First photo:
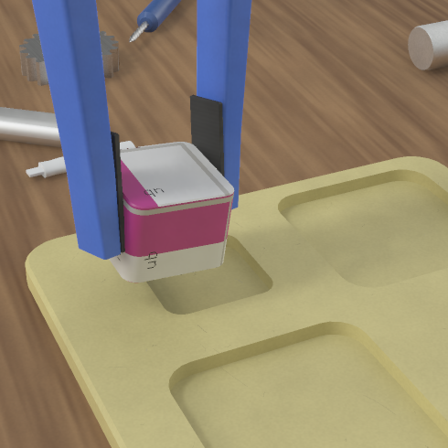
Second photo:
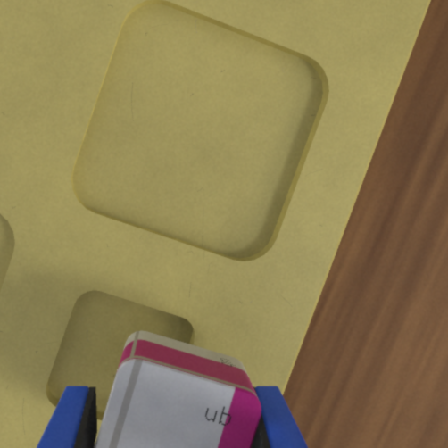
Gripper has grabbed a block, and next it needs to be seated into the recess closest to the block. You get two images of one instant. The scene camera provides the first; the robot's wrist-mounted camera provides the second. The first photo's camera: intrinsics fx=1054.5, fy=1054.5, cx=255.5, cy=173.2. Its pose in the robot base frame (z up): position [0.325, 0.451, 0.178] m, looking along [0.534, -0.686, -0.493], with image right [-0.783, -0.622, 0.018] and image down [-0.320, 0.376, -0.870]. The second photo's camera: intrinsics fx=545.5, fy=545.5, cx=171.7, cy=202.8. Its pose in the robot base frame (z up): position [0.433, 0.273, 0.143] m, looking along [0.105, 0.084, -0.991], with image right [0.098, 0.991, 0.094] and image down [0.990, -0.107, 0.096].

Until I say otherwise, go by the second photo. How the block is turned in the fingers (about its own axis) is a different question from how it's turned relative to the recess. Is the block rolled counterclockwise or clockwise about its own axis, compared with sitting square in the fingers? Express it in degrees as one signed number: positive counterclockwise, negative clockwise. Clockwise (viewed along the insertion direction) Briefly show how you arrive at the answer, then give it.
Across its leading end, its midline runs from [112, 385] to [231, 420]
Square in the fingers, that would run from [110, 403] to [234, 403]
So it's rolled about 17° clockwise
=> -17
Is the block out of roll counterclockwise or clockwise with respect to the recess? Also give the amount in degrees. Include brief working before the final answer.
Across its leading end, its midline runs from [112, 385] to [231, 420]
Matched to the recess, that would run from [113, 382] to [230, 423]
So it's rolled about 3° counterclockwise
=> Counterclockwise, 3°
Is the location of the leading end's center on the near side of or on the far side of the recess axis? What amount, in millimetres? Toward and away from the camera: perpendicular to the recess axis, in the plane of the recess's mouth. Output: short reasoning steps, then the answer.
The second photo: leading end at [172, 403], recess at [120, 362]
The first photo: leading end at [155, 245], recess at [202, 272]
Let g be the gap along the axis, d the offset away from the second photo's camera, and s the offset to the right in the second photo
s ≈ 11.5 mm
In the second photo it looks 9.6 mm out along the axis: 0.37 g + 0.92 d - 0.1 s = 9.6
In the first photo it looks 7.3 mm out along the axis: 0.82 g + 0.38 d - 0.43 s = 7.3
Solving: g = 11.7 mm, d = 7.0 mm
=> Far side, 7.0 mm
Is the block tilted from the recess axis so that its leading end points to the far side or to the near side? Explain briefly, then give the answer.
If it were straight, the block would be seen about 26° from end-on
It's seen about 21° from end-on
Its rear end leans 26 - 21 = 5° to the near side, so its leading end points to the far side
=> Far side
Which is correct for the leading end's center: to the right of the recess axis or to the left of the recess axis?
Right
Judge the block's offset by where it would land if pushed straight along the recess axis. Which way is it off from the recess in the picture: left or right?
Right
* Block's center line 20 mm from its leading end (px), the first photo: [163, 182]
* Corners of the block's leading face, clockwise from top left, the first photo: [84, 225], [181, 209], [228, 266], [126, 286]
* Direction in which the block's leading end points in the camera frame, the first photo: [-0.14, 0.86, 0.48]
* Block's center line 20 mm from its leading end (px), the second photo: [172, 440]
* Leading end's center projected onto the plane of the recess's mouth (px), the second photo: [168, 382]
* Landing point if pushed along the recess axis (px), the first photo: [156, 281]
